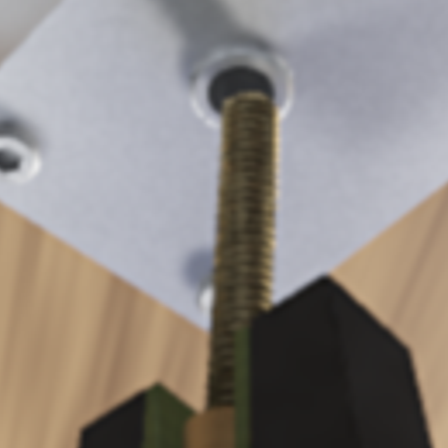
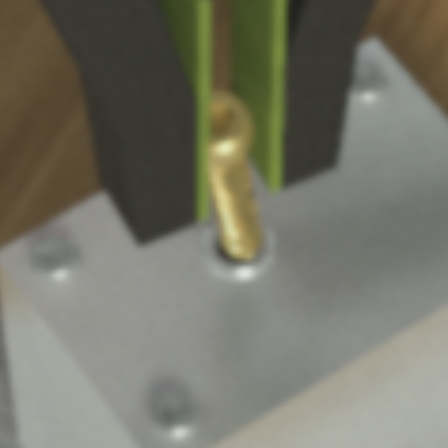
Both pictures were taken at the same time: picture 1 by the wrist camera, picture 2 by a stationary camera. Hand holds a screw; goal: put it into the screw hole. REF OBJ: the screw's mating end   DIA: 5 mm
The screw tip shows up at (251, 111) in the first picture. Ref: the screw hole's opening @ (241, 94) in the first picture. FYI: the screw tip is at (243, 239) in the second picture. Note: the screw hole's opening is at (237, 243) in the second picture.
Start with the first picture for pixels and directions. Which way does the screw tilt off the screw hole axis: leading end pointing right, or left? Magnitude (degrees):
Right, 1.2°

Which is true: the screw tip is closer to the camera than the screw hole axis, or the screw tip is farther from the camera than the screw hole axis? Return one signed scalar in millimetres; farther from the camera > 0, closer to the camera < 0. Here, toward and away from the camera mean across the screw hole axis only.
0.4

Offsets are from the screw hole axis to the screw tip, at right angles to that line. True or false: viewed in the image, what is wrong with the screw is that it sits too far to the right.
True

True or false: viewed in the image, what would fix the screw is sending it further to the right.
False

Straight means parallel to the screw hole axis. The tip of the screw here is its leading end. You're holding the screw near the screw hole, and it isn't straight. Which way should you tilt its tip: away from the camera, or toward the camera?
away
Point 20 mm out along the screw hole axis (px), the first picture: (236, 256)
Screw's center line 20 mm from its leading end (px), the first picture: (241, 310)
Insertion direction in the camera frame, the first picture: [0.02, -0.75, 0.66]
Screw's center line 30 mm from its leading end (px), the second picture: (219, 137)
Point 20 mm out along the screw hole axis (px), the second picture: (233, 148)
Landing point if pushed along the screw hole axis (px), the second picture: (243, 247)
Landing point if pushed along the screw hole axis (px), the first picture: (251, 98)

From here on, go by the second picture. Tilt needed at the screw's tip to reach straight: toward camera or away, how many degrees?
Toward, 10.8°

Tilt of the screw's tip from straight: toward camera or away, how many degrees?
Away, 10.8°
